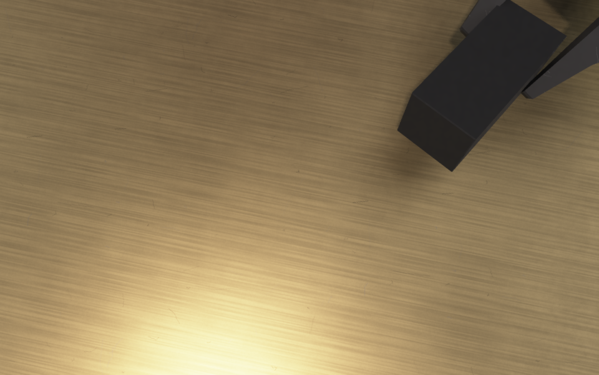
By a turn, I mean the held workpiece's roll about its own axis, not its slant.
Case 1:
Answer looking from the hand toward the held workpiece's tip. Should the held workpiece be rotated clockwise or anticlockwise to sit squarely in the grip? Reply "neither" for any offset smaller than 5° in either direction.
Anticlockwise
